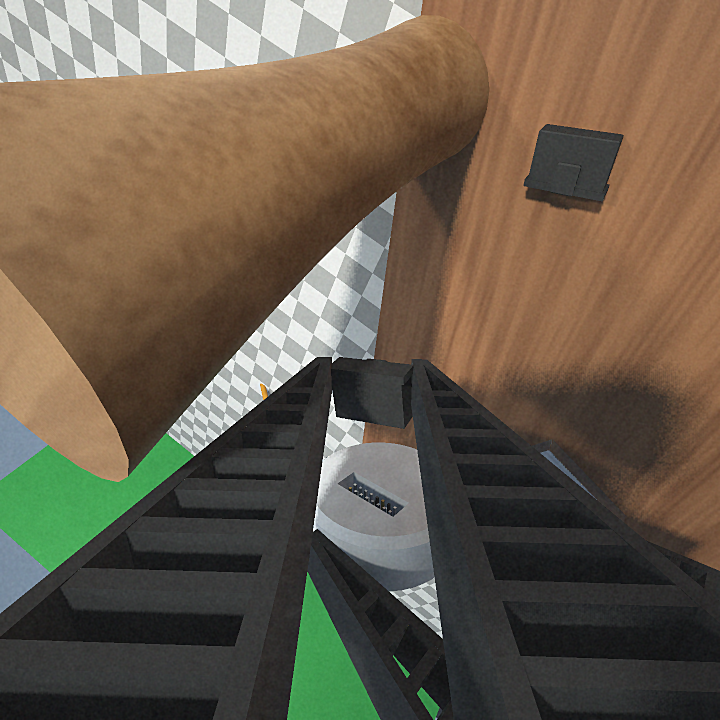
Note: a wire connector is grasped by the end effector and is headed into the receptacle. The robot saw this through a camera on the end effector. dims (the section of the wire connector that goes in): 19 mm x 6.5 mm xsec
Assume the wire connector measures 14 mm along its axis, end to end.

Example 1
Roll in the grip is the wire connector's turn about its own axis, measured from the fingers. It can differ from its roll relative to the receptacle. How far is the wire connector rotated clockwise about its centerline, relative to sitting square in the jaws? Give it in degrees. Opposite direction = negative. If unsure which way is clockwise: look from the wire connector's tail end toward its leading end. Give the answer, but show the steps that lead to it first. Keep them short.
Across its leading end, its midline runs from [342, 411] to [409, 422]
Square in the fingers, that would run from [337, 419] to [411, 414]
So it's rolled about 25° clockwise
Final answer: 25
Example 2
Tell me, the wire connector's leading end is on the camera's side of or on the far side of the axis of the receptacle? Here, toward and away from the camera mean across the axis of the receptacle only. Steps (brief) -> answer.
Leading end at [374, 417], receptacle at [372, 493]
Gap along the axis ≈ 22.3 mm
Pushed straight in, it lands at [372, 487]
Its miss has a component of 5.9 px away from the camera
Scale that way ≈ 2.41 px/mm
Offset = 5.9 / 2.41 = 2.4 mm
Final answer: Far side
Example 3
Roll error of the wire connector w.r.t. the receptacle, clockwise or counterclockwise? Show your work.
Across its leading end, its midline runs from [342, 411] to [409, 422]
Matched to the receptacle, that would run from [347, 407] to [404, 427]
So it's rolled about 15° counterclockwise
Final answer: Counterclockwise
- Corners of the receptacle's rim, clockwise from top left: [337, 483], [353, 472], [409, 502], [393, 516]
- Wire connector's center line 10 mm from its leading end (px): [370, 382]
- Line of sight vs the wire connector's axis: 59°
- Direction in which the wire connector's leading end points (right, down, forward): [0.10, 0.91, 0.40]
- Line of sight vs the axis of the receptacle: 50°
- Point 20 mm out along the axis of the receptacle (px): [374, 430]
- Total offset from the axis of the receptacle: 2.5 mm
